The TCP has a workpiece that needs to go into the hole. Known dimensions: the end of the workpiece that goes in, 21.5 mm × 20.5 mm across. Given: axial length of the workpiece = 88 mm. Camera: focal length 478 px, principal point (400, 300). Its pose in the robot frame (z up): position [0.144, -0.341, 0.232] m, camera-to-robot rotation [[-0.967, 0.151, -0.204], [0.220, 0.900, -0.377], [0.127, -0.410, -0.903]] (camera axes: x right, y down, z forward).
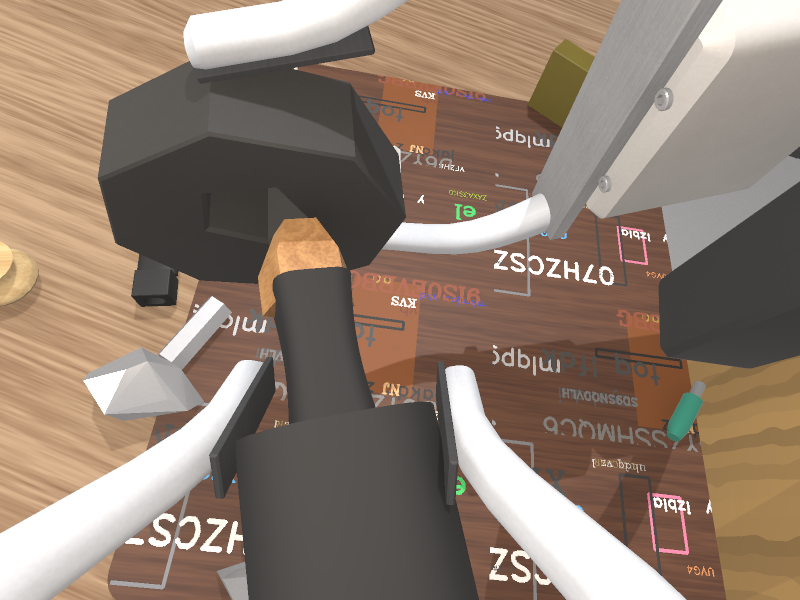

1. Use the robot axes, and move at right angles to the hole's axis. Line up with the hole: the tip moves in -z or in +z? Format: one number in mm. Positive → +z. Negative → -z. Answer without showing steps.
3.5
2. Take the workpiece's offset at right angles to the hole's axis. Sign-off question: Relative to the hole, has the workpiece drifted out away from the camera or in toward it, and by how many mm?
Out away from the camera, 2.5 mm
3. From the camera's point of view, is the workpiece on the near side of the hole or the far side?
The far side.
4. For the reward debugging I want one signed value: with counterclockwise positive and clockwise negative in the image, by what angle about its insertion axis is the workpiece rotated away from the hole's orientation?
-15°
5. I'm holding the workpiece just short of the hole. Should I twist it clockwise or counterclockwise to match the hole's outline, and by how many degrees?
Counterclockwise, 15 degrees.
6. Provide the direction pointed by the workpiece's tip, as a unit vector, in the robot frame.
[0.00, -1.00, 0.06]
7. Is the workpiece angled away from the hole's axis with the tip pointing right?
No
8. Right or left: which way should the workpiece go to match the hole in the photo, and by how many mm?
Left, 10.3 mm
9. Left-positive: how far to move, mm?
10.3 mm
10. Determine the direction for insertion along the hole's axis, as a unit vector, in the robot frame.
[-0.12, -0.99, 0.05]
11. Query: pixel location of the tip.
(299, 229)
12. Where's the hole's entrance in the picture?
(254, 217)
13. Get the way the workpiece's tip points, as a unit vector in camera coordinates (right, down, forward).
[-0.21, -0.92, 0.32]
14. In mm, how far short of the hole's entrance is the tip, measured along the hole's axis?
1.4 mm
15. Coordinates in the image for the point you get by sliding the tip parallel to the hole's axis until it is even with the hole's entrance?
(298, 224)
